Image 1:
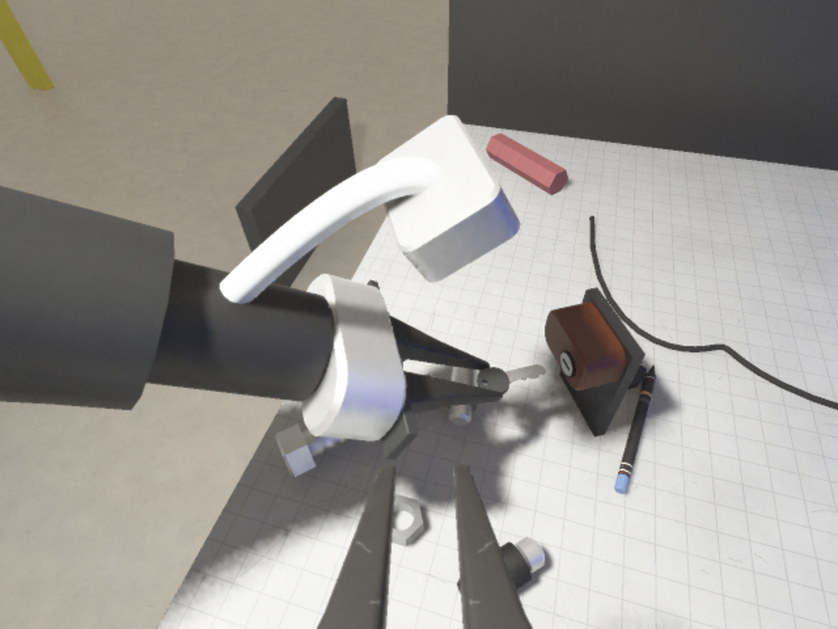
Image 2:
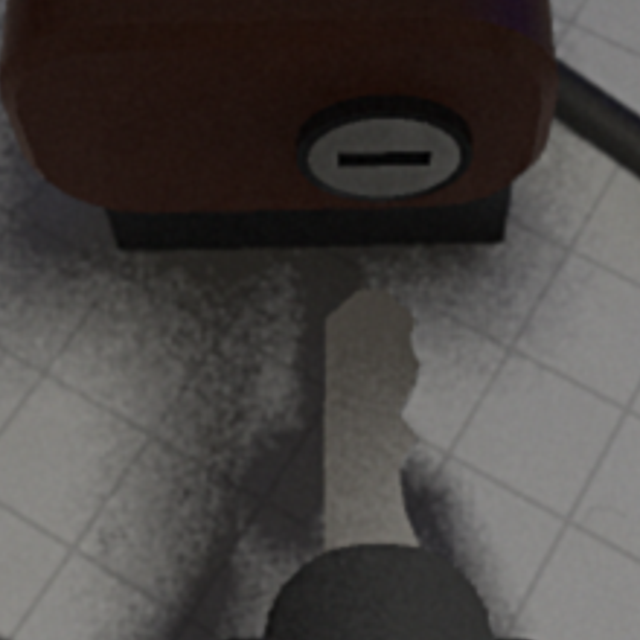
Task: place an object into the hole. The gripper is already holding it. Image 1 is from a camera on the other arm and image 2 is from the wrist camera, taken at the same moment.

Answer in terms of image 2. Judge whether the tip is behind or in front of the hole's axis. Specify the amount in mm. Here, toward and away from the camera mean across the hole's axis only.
behind, 2.4 mm

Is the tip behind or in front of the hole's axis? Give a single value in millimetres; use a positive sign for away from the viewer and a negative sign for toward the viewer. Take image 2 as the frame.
2.4

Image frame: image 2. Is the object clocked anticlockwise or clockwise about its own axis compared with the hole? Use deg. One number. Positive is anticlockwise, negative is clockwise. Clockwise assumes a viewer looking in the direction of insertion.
0
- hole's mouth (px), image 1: (566, 364)
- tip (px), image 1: (544, 369)
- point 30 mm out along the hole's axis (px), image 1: (521, 375)
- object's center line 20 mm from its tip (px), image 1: (514, 376)
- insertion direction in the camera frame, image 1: [0.96, -0.21, 0.16]
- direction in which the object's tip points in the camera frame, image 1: [0.97, -0.20, 0.16]
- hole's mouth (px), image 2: (384, 158)
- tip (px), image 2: (372, 295)
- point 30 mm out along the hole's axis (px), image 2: (393, 449)
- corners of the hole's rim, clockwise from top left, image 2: (337, 152), (431, 150), (430, 164), (338, 167)
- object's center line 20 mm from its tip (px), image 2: (375, 499)
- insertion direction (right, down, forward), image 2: [-0.03, -0.88, 0.48]
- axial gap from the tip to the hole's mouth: 13.7 mm
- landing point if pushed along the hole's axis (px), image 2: (369, 171)
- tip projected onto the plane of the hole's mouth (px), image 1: (564, 364)

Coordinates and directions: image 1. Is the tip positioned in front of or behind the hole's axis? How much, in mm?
behind, 2.8 mm

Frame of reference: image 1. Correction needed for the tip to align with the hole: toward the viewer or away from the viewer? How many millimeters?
toward, 2.8 mm
